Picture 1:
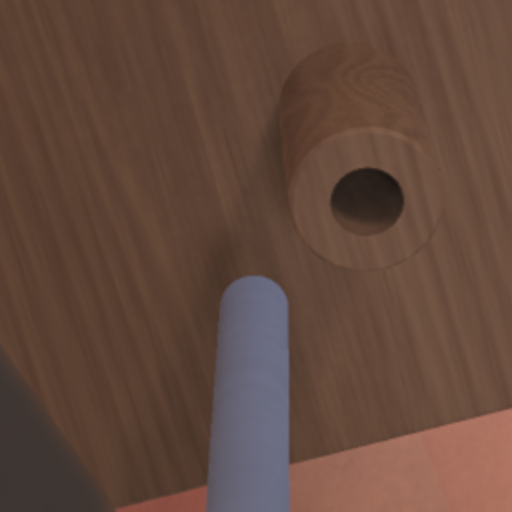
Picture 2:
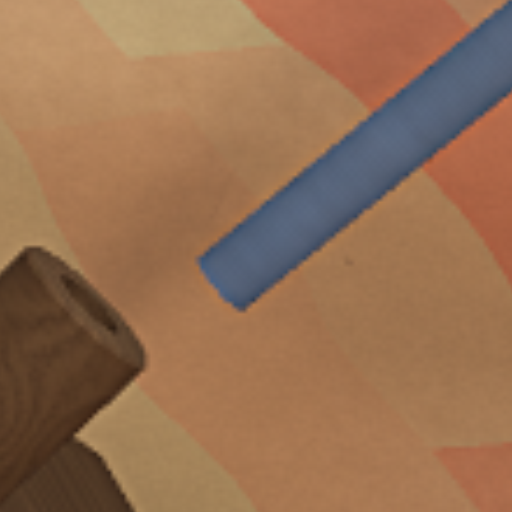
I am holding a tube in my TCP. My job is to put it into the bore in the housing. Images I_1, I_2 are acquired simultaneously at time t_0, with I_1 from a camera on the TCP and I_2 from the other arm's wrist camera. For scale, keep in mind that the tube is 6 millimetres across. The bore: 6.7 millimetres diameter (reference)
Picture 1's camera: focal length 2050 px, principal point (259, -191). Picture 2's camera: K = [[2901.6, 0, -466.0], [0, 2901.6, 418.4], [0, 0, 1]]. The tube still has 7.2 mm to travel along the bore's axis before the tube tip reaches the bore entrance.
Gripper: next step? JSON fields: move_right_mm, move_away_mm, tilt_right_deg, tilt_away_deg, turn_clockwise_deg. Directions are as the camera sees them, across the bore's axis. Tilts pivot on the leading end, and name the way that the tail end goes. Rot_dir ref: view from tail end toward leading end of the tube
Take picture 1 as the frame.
{"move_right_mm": 11.2, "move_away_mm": -5.3, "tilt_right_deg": 2, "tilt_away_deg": 4, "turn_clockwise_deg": 0}
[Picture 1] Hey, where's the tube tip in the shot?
(254, 307)
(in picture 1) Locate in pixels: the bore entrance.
(367, 201)
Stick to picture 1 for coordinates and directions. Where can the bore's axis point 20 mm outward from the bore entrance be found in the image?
(387, 307)
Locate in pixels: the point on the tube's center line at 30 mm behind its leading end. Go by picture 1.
(248, 478)
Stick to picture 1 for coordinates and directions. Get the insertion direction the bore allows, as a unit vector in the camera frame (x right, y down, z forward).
[-0.03, -0.25, 0.97]
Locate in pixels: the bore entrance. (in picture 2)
(89, 304)
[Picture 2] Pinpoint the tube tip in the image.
(220, 284)
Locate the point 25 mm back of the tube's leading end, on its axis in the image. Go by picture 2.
(452, 93)
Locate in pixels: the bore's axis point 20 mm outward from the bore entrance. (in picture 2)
(264, 136)
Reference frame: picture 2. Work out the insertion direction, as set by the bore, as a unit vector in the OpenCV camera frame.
[-0.65, 0.68, 0.34]
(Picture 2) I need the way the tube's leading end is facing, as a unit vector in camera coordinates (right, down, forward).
[-0.68, 0.62, 0.39]
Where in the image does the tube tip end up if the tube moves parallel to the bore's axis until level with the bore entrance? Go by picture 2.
(159, 341)
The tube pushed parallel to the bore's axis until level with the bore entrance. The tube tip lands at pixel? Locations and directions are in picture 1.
(251, 269)
